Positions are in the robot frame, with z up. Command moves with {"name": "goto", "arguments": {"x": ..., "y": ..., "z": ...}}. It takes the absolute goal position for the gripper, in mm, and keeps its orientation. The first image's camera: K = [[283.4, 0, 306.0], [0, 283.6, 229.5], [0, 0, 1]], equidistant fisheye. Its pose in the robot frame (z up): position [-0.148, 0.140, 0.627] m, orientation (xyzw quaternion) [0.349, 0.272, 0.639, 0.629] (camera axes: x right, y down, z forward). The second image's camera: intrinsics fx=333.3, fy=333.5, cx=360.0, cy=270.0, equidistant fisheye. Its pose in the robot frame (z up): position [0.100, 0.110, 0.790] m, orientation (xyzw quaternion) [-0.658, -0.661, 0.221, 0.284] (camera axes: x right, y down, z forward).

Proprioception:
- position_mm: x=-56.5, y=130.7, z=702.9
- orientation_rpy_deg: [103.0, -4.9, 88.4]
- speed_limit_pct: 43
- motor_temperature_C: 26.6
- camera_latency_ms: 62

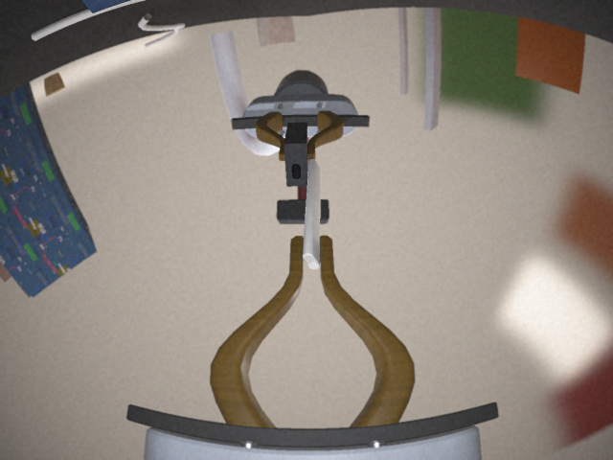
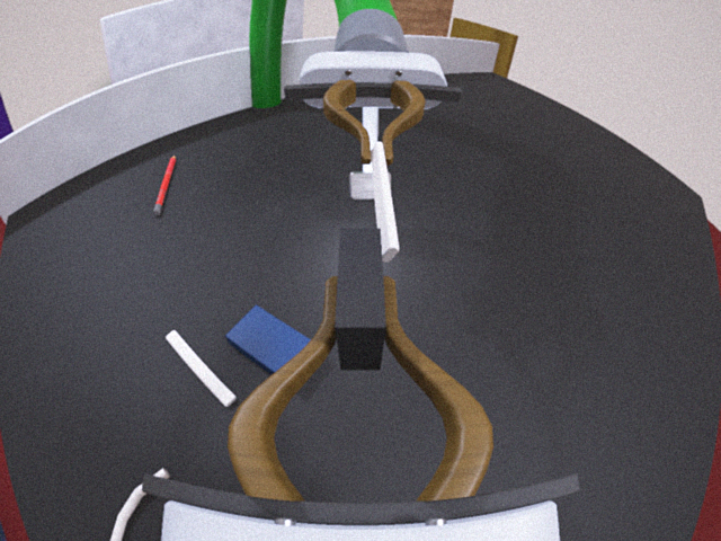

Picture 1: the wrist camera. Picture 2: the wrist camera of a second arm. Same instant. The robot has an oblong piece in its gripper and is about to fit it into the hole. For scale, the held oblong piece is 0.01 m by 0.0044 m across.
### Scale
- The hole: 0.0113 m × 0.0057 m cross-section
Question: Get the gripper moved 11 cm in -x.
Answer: {"name": "goto", "arguments": {"x": -166.5, "y": 130.7, "z": 702.9}}
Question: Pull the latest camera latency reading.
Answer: 62 ms
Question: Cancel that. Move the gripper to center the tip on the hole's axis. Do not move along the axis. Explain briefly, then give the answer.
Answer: Now at x=-56.5, y=130.7, z=702.9
Move by x=-0.1, y=-11.8, z=4.4
x: -56.5 - 0.1 = -56.6
y: 130.7 - 11.8 = 118.9
z: 702.9 + 4.4 = 707.3
Answer: {"name": "goto", "arguments": {"x": -56.6, "y": 118.9, "z": 707.3}}
